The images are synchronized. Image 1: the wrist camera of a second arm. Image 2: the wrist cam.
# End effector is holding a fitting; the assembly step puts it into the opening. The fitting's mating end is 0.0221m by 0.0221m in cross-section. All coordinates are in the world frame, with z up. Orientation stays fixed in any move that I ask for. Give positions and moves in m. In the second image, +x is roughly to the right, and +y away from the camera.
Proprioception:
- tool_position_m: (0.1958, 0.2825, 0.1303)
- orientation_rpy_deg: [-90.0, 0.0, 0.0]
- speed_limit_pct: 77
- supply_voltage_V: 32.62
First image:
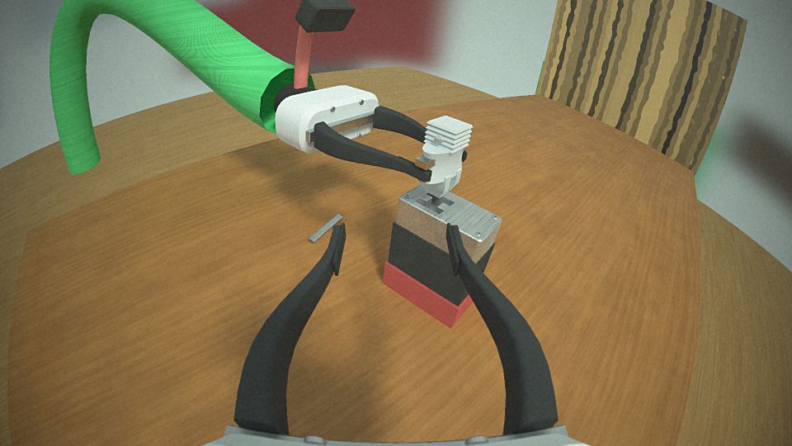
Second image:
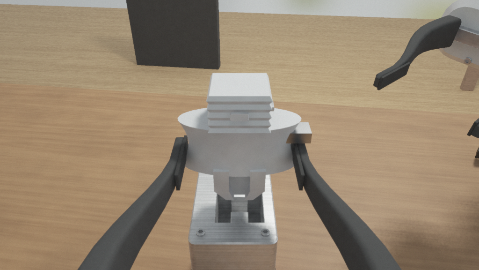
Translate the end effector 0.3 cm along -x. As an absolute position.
(0.1928, 0.2825, 0.1303)
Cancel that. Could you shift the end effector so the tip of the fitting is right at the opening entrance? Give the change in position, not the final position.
(0.0000, 0.0000, -0.0088)
